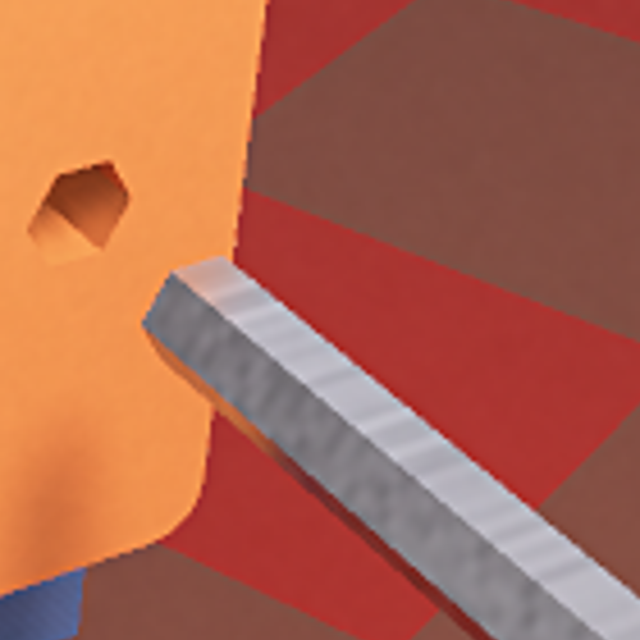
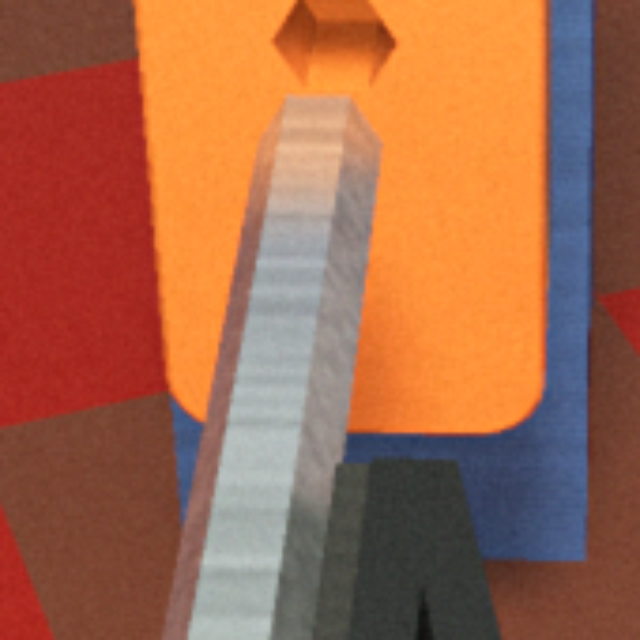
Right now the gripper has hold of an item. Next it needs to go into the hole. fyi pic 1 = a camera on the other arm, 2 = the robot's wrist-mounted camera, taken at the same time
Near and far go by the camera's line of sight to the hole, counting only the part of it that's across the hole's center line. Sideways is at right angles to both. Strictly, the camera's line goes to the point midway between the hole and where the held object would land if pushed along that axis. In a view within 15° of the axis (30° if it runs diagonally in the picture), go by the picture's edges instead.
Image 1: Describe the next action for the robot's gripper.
It's lined up and straight, so guide it straight in.
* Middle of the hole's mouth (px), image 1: (79, 214)
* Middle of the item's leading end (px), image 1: (187, 304)
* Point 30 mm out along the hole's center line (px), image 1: (432, 522)
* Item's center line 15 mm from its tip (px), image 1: (368, 460)
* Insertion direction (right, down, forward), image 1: [-0.45, -0.55, 0.70]
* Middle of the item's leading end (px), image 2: (321, 138)
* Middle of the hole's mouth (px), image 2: (334, 42)
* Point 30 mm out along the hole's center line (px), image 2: (279, 369)
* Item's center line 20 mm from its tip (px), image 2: (284, 367)
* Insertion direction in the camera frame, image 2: [0.01, -0.57, 0.82]
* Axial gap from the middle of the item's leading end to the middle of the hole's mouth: 10.0 mm
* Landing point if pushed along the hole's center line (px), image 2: (337, 41)
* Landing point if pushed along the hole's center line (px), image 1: (82, 212)
